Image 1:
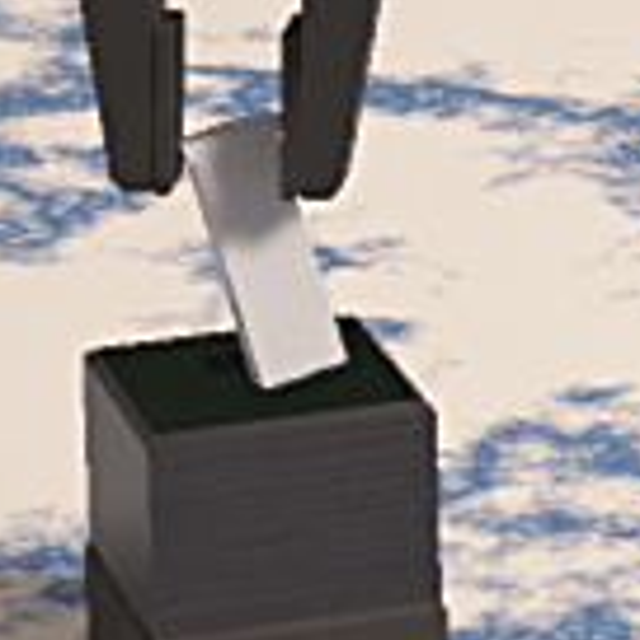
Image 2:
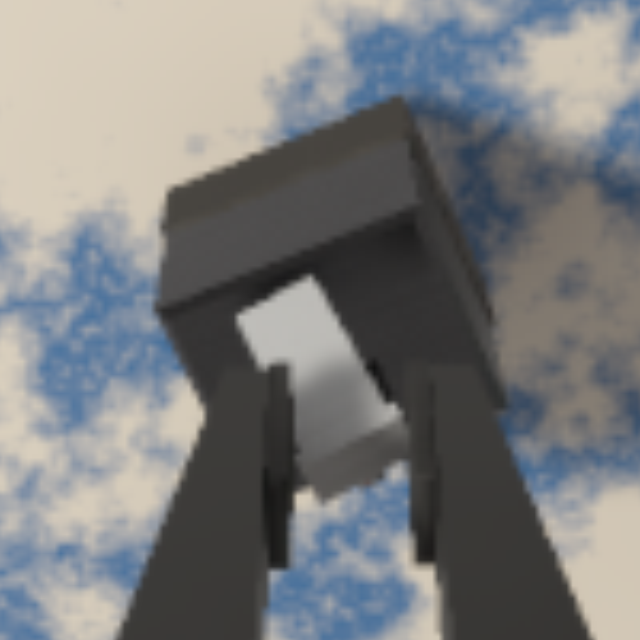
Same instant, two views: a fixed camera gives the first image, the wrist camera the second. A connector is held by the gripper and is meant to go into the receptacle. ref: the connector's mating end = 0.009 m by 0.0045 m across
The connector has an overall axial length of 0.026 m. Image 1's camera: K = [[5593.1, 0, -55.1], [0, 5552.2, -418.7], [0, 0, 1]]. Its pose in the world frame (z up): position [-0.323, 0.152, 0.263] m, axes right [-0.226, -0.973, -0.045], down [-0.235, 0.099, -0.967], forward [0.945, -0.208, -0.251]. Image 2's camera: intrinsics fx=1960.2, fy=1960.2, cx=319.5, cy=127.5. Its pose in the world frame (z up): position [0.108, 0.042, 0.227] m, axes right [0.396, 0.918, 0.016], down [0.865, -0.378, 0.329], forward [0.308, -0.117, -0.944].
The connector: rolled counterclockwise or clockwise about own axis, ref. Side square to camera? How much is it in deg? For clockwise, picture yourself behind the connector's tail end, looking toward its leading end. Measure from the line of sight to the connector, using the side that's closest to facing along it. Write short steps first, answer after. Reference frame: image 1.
Across its leading end, its midline runs from (259, 387) to (341, 358)
Square to the camera, that would run from (257, 385) to (343, 360)
So it's rolled about 12° counterclockwise
Final answer: Counterclockwise, 12°

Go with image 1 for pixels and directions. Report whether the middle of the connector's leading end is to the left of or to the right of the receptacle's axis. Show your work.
Leading end at (300, 373), receptacle at (250, 358)
Gap along the axis ≈ 3.6 mm
Pushed straight in, it lands at (301, 405)
Its miss has a component of 49.4 px right
Scale that way ≈ 9.76 px/mm
Offset = 49.4 / 9.76 = 5.1 mm
Final answer: Right

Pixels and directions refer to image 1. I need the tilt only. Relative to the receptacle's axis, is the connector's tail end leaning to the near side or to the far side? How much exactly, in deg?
Far side, 11°

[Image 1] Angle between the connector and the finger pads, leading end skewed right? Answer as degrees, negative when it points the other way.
+18

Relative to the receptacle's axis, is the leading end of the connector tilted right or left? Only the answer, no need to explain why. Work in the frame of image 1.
Right

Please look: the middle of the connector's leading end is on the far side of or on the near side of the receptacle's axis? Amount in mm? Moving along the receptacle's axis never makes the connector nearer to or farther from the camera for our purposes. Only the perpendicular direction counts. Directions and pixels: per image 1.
Near side, 12.7 mm

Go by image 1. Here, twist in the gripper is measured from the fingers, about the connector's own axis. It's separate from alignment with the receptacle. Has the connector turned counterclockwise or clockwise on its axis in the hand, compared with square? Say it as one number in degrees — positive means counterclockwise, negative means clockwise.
+21
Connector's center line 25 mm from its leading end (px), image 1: (228, 140)
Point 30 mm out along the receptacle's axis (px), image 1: (241, 87)
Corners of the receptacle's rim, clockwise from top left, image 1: (198, 355), (288, 343), (302, 362), (212, 374)
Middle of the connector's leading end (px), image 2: (280, 310)
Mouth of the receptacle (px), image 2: (343, 396)
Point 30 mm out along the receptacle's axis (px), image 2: (352, 543)
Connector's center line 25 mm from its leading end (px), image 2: (355, 451)
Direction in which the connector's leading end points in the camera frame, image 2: [-0.30, -0.45, 0.84]
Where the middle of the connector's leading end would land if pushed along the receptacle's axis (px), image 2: (281, 295)
